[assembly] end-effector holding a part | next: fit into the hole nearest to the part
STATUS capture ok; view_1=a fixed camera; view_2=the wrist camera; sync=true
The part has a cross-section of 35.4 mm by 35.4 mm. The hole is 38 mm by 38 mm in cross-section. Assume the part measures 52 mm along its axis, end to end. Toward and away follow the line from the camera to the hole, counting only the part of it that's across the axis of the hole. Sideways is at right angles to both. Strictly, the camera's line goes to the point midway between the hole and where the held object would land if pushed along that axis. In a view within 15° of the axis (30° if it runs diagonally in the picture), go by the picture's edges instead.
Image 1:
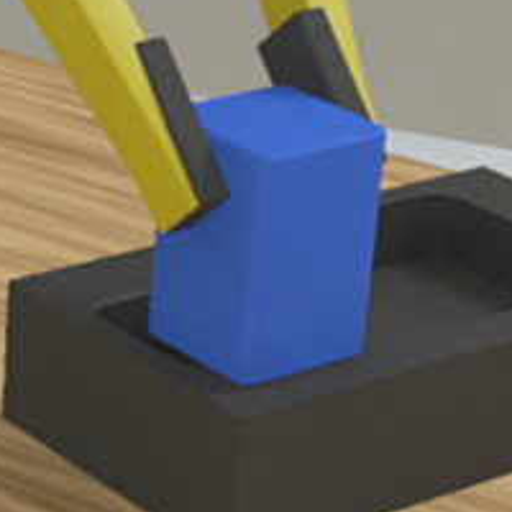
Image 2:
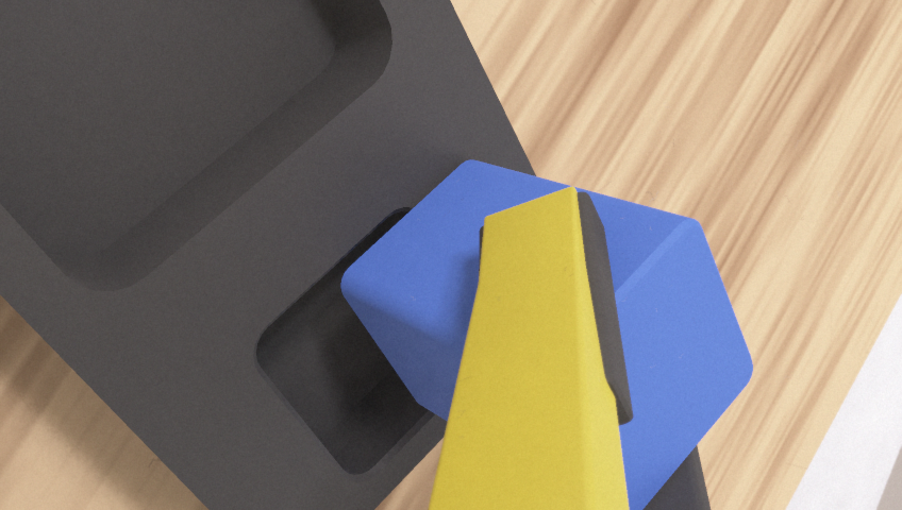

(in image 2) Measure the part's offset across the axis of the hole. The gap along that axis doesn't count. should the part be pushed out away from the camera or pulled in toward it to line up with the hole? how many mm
pulled in toward the camera, 6.4 mm
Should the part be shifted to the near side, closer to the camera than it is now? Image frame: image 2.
Yes
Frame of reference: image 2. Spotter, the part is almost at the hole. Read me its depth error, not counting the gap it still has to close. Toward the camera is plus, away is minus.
-6.4 mm
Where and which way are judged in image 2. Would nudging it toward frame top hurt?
Yes
